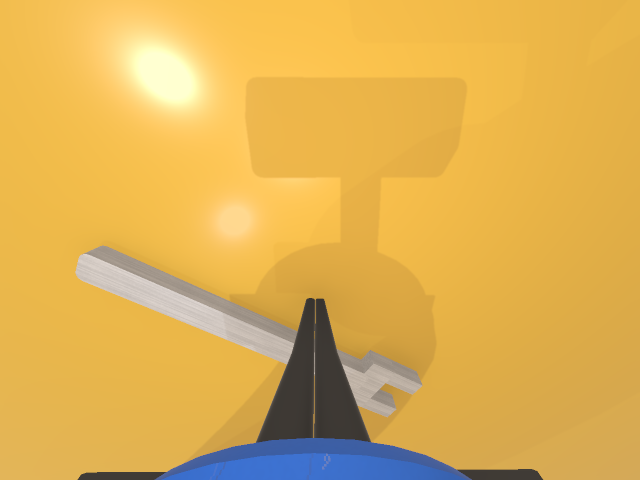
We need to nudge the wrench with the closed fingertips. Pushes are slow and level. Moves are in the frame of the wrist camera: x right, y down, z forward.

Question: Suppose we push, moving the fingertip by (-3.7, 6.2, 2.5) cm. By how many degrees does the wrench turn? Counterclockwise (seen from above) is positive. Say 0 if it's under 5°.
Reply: -30
